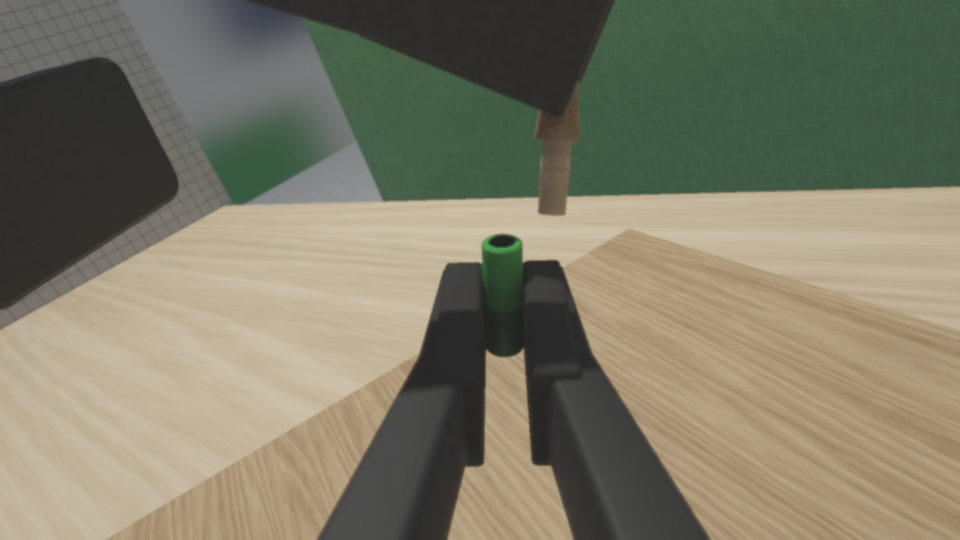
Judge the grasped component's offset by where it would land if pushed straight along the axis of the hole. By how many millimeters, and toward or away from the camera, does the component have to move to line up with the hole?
6.7 mm away from the camera.
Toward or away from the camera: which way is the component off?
Toward the camera
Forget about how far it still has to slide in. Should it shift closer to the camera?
No
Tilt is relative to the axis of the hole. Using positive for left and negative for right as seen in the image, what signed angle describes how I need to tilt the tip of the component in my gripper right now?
-3.8°
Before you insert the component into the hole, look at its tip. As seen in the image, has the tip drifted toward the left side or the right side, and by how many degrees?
The left side, 3.8 degrees
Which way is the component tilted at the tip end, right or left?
Left
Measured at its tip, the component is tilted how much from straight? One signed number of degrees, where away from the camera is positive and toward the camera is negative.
-17.9°
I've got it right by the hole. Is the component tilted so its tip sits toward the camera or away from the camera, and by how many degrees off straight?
Tip toward the camera, 17.9°
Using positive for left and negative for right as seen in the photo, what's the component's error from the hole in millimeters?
-8.7 mm
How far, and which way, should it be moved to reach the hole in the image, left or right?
8.7 mm left
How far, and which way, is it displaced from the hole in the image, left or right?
8.7 mm right
